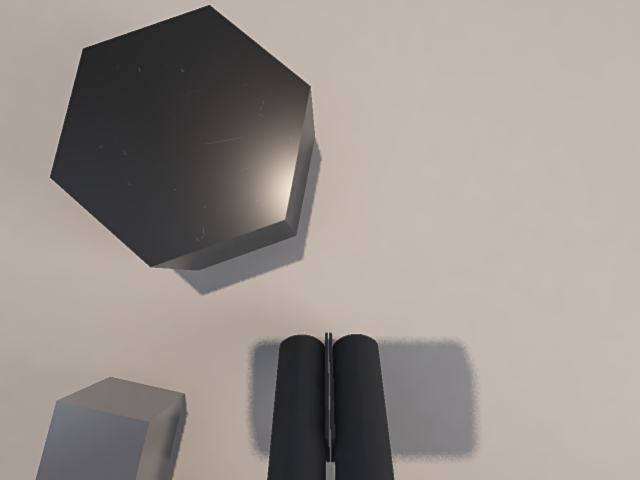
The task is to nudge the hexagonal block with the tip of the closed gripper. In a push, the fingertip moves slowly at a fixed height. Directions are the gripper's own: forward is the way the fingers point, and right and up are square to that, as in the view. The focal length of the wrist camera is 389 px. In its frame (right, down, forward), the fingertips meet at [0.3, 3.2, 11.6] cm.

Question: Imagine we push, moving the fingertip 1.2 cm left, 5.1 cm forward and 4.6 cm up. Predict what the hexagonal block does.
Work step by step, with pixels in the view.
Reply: The push goes from [328, 347] to [287, 127].
In the view, it goes mostly up.
The center of mass is at [203, 154]. Projected to the push's height, it's at [208, 159].
The push's line passes right of the center of mass.
Pushing up, right of the center of mass, turns it counterclockwise.
Answer: It slides, and turns counterclockwise by about 35° (seen from above).
